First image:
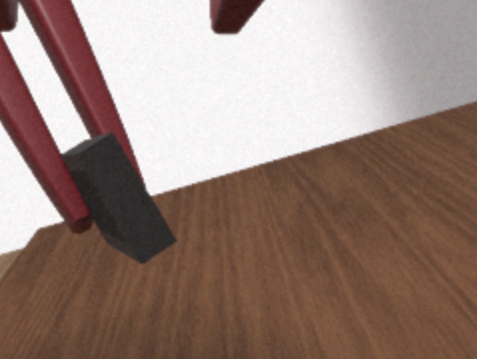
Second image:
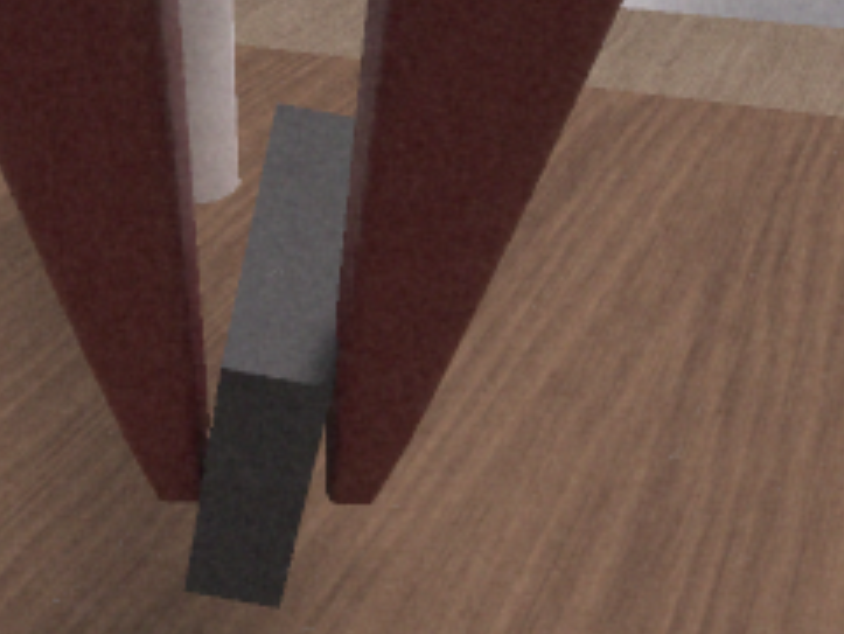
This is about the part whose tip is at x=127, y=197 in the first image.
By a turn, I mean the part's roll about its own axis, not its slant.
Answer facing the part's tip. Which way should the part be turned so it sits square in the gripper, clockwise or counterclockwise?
clockwise

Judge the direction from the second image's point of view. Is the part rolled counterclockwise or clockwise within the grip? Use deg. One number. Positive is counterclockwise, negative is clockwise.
-8.2
